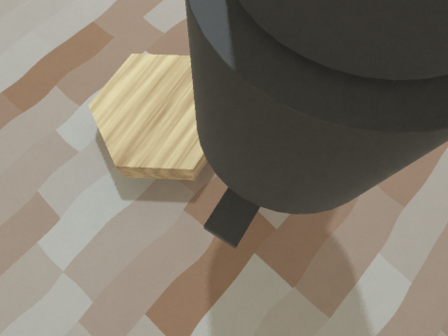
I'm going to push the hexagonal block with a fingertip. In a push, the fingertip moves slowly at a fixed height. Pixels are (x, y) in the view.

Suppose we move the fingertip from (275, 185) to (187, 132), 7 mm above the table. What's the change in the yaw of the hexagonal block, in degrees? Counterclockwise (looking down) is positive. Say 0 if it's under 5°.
0
